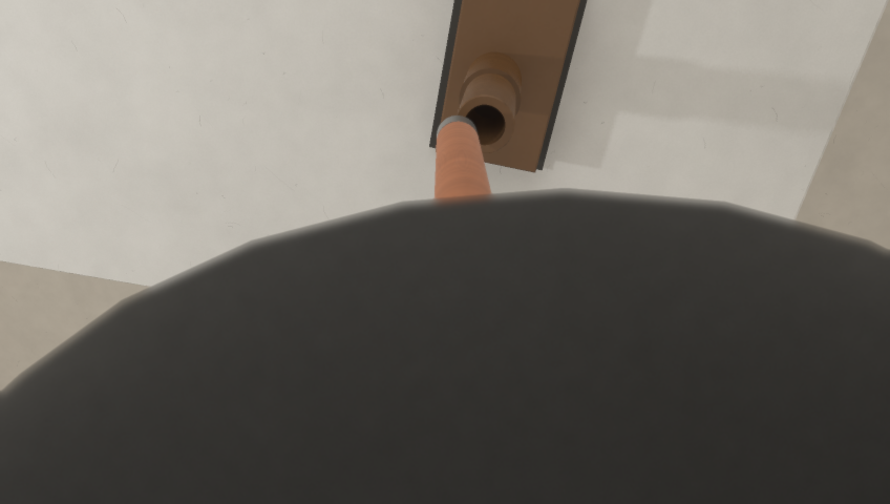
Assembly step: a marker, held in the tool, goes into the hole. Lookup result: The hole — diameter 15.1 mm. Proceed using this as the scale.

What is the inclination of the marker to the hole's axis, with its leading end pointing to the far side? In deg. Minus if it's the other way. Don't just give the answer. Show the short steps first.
Leading end at (456, 135)
50 mm back along its center line: (460, 173)
If it were straight, that would be at (440, 186)
The difference has a component of 17.1 px to the near side
At about 3.31 px/mm, that's 17.1 / 3.31 = 5.2 mm
Its back end leans asin(5.2 / 50) = 6° that way, so its leading end points to the far side
=> 6

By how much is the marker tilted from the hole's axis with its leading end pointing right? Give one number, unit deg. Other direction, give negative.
-5

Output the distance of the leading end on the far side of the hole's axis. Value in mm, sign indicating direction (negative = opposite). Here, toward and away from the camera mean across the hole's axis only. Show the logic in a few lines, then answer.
Leading end at (456, 135), hole at (484, 125)
Gap along the axis ≈ 8.8 mm
Pushed straight in, it lands at (459, 128)
Its miss has a component of 9.6 px to the far side
Scale that way ≈ 2.68 px/mm
Offset = 9.6 / 2.68 = 3.6 mm
=> 3.6

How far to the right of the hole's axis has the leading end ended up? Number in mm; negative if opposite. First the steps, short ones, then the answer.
Leading end at (456, 135), hole at (484, 125)
Gap along the axis ≈ 8.8 mm
Pushed straight in, it lands at (459, 128)
Its miss has a component of 23.6 px left
Scale that way ≈ 2.74 px/mm
Offset = 23.6 / 2.74 = 8.6 mm
=> -8.6
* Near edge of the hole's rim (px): (490, 105)
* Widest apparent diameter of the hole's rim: 41 px
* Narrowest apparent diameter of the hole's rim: 40 px
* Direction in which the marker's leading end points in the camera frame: [0.00, -0.39, 0.92]
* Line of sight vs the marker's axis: 12°
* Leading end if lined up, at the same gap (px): (483, 132)
